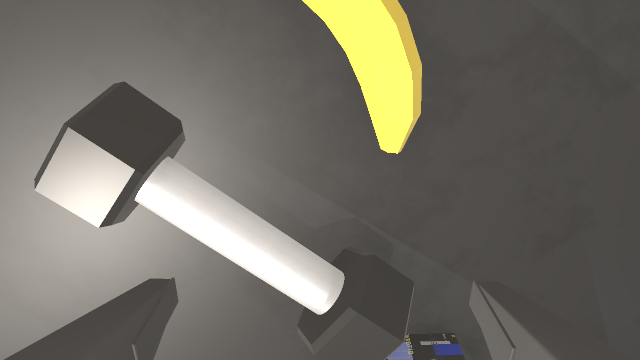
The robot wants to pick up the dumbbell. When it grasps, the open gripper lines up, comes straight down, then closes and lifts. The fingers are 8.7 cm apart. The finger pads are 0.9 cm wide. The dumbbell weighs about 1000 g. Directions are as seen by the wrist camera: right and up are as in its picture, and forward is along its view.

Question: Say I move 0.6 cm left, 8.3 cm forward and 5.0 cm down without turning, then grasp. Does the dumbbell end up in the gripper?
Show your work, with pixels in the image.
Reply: Open fingertips: [225, 341] and [396, 343]
Their height above the table: 3.3 cm
Way in: clear.
The fingers overlap it by 2.0 cm from their tips.
They meet a corner or a slope.
That's too steep for friction to hold.
Answer: No
